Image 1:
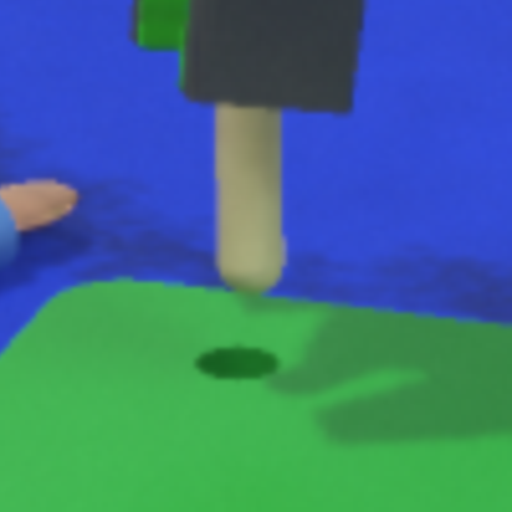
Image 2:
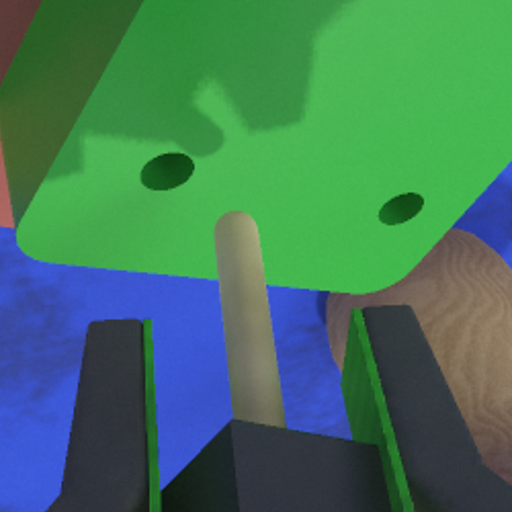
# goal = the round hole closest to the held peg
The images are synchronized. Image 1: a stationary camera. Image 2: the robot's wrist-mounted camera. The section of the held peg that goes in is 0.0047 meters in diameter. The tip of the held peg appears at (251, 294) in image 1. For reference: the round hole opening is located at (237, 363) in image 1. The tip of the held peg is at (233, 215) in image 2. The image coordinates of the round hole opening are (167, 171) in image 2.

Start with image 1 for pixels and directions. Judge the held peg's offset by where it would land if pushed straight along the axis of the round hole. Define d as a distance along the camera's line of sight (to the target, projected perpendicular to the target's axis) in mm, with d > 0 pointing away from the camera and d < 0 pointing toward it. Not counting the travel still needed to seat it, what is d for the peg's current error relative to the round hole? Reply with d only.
-5.4
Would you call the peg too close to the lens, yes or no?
Yes
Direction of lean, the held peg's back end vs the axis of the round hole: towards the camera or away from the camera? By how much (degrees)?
Away, 10°
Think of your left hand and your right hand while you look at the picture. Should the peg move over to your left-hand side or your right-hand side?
It should move over to the left-hand side.
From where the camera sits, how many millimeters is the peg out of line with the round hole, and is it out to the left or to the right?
1.0 mm, to the right
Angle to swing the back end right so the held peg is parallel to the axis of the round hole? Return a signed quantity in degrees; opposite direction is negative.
1
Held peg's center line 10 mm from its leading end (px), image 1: (248, 158)
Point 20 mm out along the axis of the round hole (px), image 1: (238, 110)
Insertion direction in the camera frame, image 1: [0.01, 0.92, 0.38]
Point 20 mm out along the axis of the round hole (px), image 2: (214, 321)
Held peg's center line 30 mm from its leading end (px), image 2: (267, 488)
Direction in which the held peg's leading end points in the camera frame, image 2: [-0.08, -0.69, 0.72]
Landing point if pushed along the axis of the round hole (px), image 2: (214, 162)
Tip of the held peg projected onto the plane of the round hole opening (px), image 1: (250, 392)
